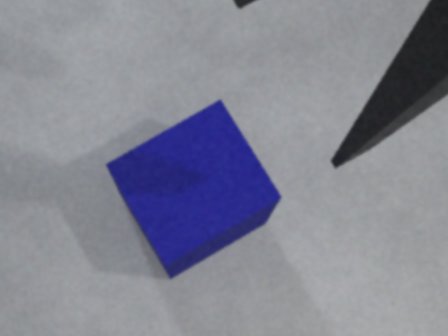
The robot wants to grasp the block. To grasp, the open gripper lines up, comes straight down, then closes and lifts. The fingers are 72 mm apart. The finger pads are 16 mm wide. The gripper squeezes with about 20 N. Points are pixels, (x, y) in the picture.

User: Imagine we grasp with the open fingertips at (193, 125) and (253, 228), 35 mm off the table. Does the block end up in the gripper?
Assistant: Yes
